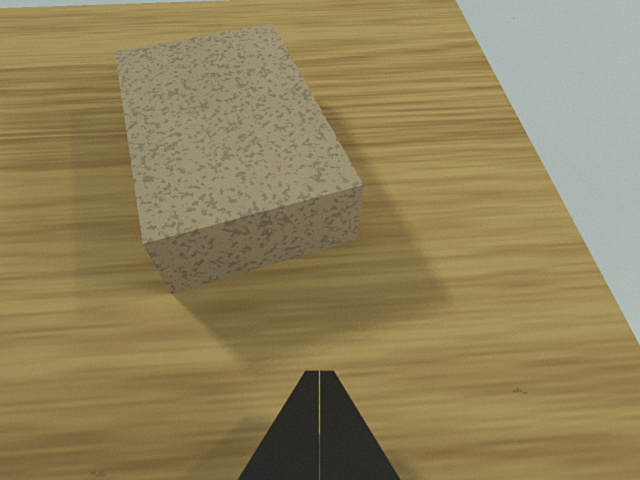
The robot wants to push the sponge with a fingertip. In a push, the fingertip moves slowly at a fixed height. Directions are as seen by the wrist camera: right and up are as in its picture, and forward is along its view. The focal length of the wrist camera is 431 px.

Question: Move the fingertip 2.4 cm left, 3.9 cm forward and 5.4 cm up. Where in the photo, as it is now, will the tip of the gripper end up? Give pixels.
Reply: [253, 208]

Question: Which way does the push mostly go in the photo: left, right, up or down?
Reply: up

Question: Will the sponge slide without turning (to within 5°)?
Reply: Yes

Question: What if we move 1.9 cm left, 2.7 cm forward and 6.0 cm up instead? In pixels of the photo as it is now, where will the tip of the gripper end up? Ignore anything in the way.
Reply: [262, 190]
